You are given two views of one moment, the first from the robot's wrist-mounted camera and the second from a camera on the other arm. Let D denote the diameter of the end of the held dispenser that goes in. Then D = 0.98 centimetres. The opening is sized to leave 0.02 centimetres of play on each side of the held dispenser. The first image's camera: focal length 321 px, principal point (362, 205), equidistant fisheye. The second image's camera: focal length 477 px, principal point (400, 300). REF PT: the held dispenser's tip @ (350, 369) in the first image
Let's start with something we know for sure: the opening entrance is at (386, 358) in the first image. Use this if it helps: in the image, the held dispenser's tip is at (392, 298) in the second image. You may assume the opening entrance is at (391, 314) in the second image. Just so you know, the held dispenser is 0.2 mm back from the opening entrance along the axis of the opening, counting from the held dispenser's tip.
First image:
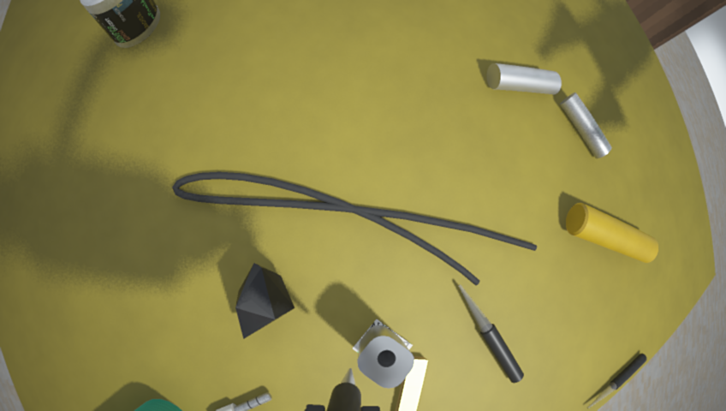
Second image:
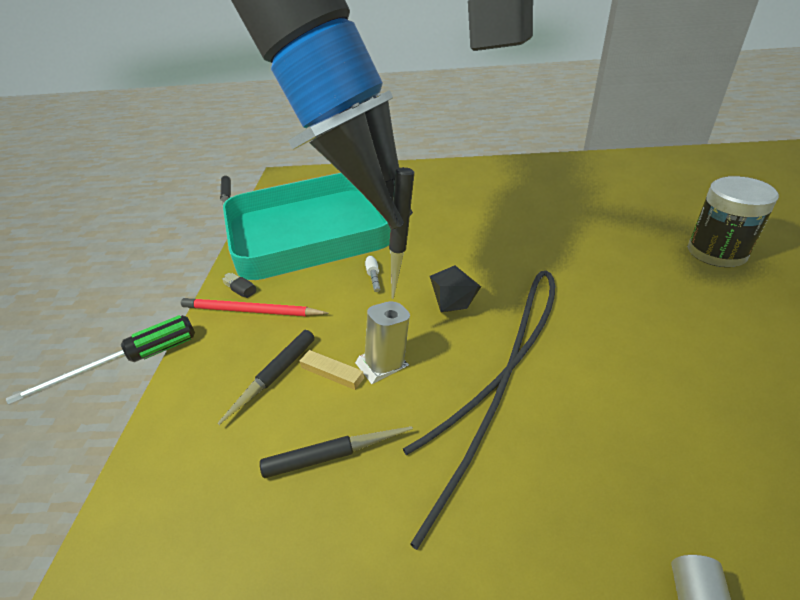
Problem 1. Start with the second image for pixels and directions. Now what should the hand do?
Move the held dispenser 20.8 mm closer to the camera. Then slide it straight in.

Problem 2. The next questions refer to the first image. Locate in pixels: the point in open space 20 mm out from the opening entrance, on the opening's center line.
(389, 367)

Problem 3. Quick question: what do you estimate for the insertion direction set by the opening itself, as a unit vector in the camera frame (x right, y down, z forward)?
[0.00, 0.24, 0.97]

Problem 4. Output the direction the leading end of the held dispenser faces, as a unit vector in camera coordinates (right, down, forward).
[0.00, 0.24, 0.97]

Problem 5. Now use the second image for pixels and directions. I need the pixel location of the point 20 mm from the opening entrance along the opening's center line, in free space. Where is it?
(393, 291)

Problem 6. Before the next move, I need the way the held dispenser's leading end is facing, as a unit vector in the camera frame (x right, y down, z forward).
[-0.09, 0.82, 0.56]

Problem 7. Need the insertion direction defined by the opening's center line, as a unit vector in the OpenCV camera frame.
[-0.09, 0.82, 0.56]

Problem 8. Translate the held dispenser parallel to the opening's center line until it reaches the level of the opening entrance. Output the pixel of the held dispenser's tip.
(392, 298)

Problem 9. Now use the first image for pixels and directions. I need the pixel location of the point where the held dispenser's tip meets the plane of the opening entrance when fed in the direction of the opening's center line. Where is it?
(350, 369)

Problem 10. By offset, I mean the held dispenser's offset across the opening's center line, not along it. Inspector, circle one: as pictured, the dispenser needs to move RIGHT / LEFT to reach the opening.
Right

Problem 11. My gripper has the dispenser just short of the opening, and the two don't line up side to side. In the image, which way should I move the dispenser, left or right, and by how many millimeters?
Right, 19.8 mm
